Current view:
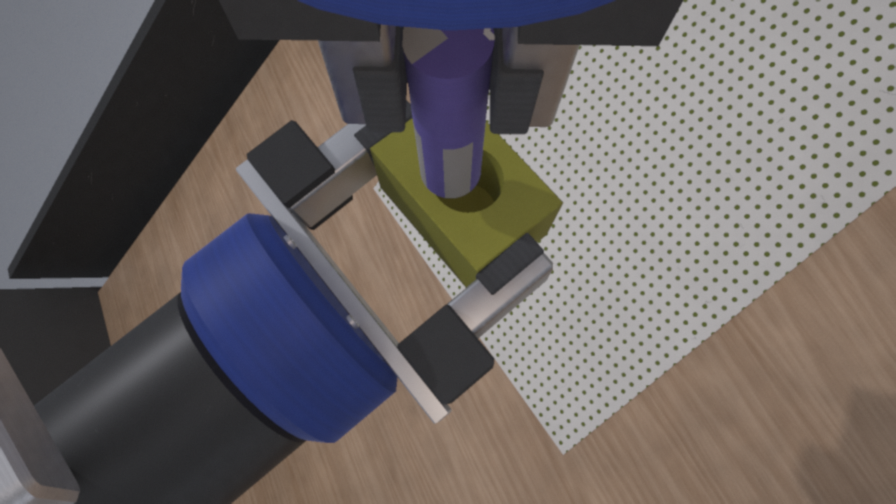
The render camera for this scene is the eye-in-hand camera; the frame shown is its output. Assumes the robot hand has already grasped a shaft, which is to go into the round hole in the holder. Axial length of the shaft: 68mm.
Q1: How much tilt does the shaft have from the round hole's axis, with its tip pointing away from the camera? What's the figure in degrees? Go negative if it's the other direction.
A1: 1.8
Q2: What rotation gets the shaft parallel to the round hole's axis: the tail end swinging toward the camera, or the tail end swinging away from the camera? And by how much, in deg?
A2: away, 1.8°
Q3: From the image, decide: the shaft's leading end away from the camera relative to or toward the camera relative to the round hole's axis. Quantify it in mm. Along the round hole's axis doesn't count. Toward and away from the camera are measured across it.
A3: toward, 2.4 mm
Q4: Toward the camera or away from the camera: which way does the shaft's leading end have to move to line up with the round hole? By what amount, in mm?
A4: away, 2.4 mm
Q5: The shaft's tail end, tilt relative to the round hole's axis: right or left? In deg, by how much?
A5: left, 1.0°
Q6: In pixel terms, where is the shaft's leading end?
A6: [450, 169]
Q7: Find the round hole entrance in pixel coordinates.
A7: [467, 178]
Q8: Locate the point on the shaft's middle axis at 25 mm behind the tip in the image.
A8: [449, 133]
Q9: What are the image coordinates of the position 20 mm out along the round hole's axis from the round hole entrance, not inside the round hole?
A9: [470, 151]
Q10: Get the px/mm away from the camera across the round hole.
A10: 2.7
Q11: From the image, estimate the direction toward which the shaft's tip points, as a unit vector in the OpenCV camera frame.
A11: [0.01, 0.28, 0.96]
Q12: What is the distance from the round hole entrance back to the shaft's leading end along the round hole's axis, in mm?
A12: 11.2 mm
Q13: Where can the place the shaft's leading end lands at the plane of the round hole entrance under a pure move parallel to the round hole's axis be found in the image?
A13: [450, 184]
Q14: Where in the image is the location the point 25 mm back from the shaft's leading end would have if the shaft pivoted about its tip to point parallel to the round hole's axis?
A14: [451, 131]
